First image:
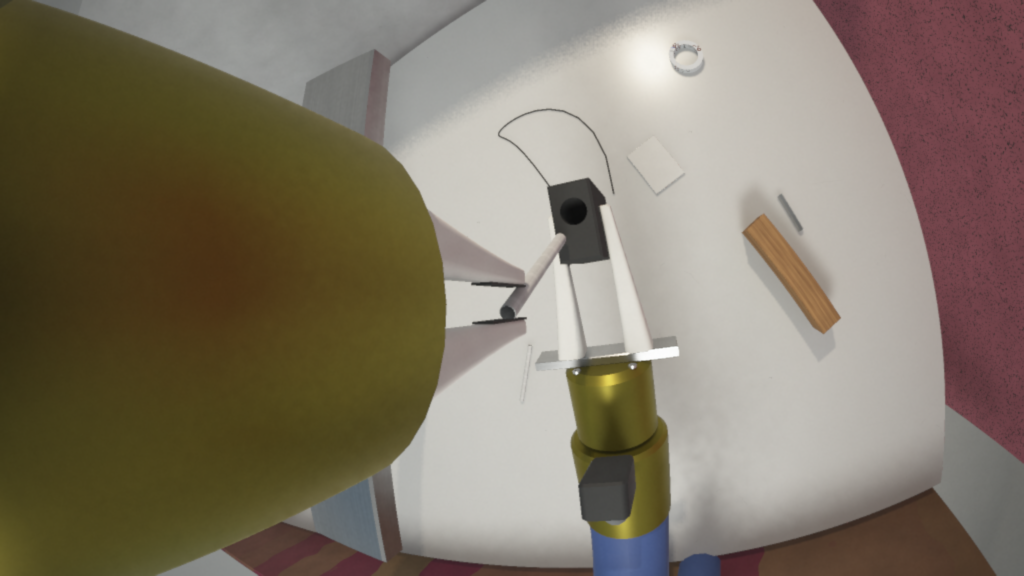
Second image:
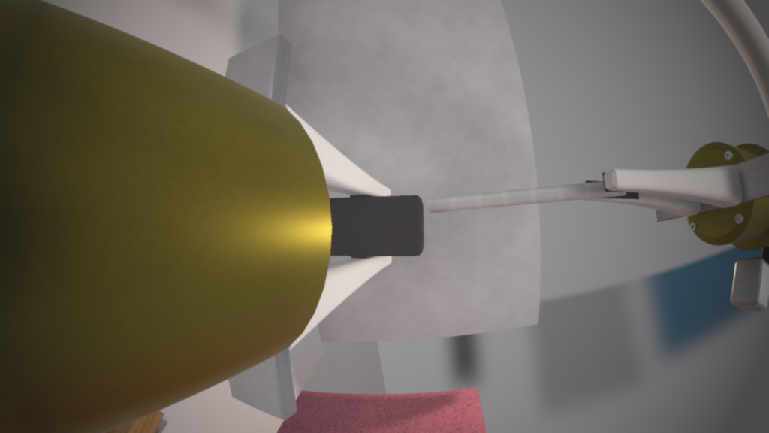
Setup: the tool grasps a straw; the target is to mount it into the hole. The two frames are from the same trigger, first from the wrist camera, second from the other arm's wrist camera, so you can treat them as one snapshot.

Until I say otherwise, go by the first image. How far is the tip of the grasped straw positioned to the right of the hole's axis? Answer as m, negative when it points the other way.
-0.0065

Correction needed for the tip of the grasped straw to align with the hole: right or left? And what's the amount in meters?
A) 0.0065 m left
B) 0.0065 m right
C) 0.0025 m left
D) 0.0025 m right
B

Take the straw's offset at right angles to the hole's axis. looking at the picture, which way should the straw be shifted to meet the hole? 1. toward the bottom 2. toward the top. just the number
2

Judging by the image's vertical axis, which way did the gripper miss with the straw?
Down

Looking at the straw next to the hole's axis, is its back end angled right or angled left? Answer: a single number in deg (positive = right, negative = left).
1

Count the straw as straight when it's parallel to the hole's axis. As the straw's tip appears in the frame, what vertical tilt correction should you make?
Tip tilted down
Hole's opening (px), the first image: (573, 211)
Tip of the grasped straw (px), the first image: (560, 239)
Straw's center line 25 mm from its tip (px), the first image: (548, 255)
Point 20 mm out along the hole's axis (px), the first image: (564, 206)
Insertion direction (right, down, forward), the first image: [0.36, -0.06, 0.93]
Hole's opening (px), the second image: (423, 226)
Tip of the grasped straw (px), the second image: (429, 205)
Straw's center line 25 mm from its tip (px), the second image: (486, 200)
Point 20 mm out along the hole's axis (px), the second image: (464, 225)
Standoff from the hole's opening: 0.0033 m
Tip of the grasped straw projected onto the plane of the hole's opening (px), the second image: (422, 206)
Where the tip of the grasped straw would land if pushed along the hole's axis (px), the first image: (561, 239)
